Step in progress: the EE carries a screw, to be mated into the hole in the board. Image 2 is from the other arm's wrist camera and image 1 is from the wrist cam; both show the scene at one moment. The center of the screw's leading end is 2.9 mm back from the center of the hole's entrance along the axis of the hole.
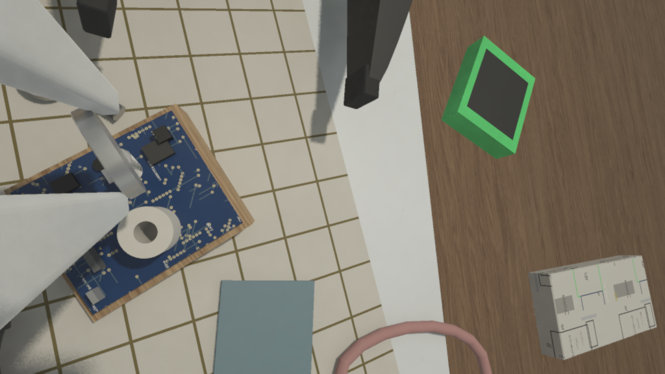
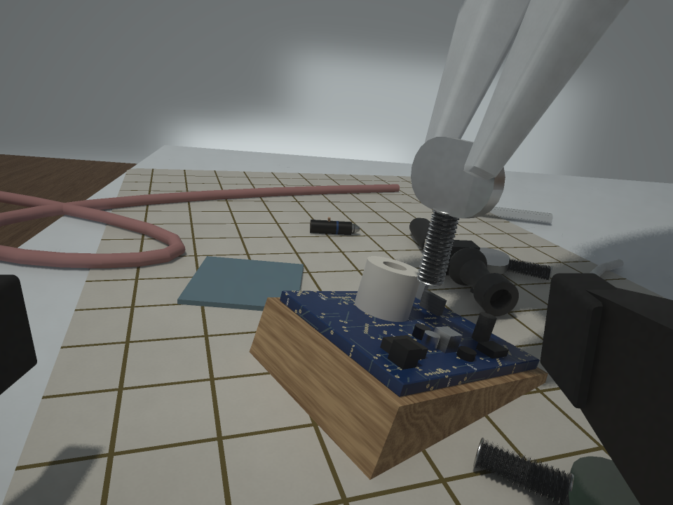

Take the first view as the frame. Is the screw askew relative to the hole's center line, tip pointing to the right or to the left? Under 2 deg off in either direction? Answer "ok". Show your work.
Tip at x=130, y=171
30 mm back along its center line: x=110, y=153
If it were straight, that would be at x=97, y=161
The difference has a component of 12.9 px to the right
At about 3.94 px/mm, that's 12.9 / 3.94 = 3.3 mm
Its tail end leans asin(3.3 / 30) = 6° that way, so its tip points to the left
So: Left
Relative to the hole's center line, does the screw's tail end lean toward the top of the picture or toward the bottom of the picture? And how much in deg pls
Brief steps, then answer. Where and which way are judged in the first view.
Tip at x=130, y=171
30 mm back along its center line: x=110, y=153
If it were straight, that would be at x=97, y=161
The difference has a component of 7.9 px toward the top of the picture
At about 3.5 px/mm, that's 7.9 / 3.5 = 2.3 mm
Its tail end leans asin(2.3 / 30) = 4° that way, so its tip points toward the bottom of the picture
So: 4 deg up
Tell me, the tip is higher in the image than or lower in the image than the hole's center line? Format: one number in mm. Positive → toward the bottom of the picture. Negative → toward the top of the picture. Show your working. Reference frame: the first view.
Tip at x=130, y=171, hole at x=145, y=232
Gap along the axis ≈ 2.9 mm
Pushed straight in, it lands at x=133, y=172
Its miss has a component of 59.9 px toward the top of the picture
Scale that way ≈ 2.69 px/mm
Offset = 59.9 / 2.69 = 22.3 mm
So: -22.3
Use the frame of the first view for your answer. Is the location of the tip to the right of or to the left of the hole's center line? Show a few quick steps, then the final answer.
Tip at x=130, y=171, hole at x=145, y=232
Gap along the axis ≈ 2.9 mm
Pushed straight in, it lands at x=133, y=172
Its miss has a component of 14.1 px to the left
Scale that way ≈ 2.95 px/mm
Offset = 14.1 / 2.95 = 4.8 mm
So: Left
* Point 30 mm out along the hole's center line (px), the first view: x=117, y=239
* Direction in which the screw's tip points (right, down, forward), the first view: [-0.33, 0.13, 0.93]
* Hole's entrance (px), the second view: x=394, y=265
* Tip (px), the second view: x=429, y=281
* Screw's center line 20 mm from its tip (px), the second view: x=445, y=215
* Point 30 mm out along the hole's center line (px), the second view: x=421, y=178
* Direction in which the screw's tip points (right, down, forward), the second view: [-0.16, 0.94, 0.31]
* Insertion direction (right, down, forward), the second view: [-0.26, 0.94, 0.22]
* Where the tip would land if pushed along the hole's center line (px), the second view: x=426, y=290
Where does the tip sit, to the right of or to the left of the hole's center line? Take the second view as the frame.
Right
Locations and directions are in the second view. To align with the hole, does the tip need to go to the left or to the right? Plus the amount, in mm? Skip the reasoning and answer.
11.7 mm left
